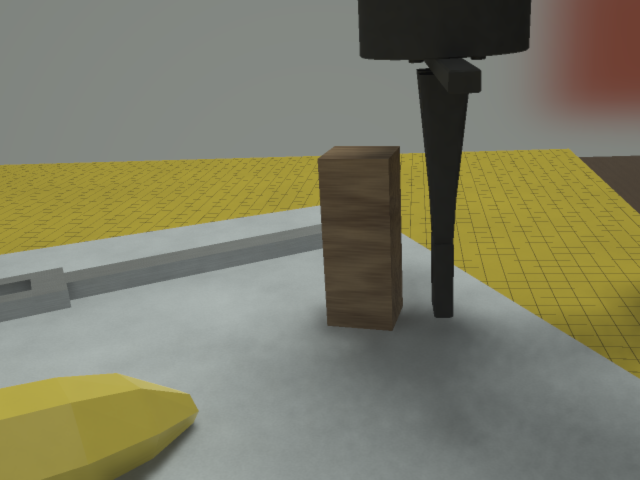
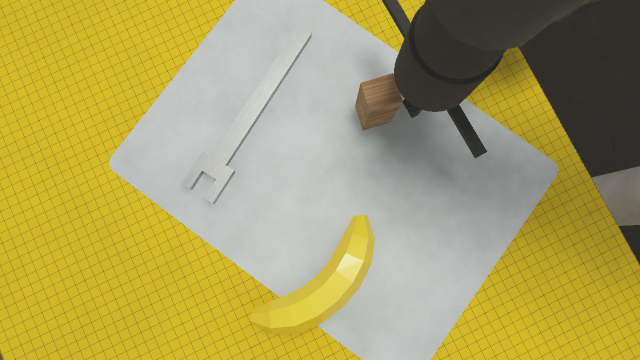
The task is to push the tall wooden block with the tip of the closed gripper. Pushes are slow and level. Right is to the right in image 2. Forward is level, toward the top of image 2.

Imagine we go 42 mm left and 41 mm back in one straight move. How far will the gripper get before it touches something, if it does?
About 13 mm
